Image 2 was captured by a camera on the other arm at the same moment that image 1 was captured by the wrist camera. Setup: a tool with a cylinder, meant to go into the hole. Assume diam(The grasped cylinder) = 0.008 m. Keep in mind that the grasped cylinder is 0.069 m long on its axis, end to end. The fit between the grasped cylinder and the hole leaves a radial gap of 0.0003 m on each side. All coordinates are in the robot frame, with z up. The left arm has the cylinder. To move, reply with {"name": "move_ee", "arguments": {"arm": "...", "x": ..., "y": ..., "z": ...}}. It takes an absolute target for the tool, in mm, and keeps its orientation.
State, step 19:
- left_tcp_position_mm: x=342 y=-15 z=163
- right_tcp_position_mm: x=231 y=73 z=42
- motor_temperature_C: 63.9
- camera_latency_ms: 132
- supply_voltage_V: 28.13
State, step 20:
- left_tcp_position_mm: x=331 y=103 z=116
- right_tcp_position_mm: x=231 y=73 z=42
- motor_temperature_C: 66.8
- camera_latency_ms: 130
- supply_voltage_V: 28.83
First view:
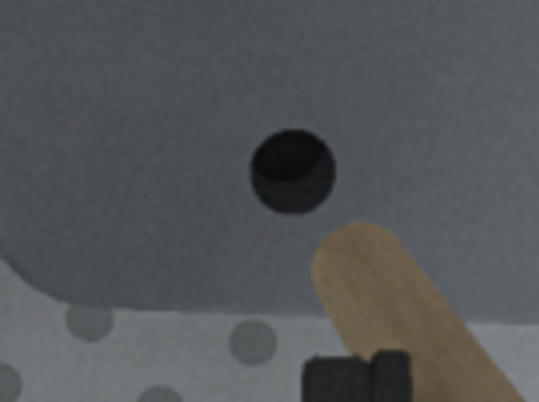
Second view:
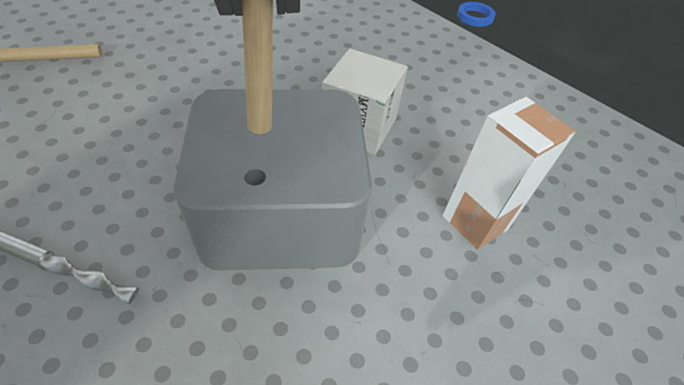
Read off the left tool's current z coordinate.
116
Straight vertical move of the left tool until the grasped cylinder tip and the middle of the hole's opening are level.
{"name": "move_ee", "arguments": {"arm": "left", "x": 331, "y": 103, "z": 88}}
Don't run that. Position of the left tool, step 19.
x=342 y=-15 z=163
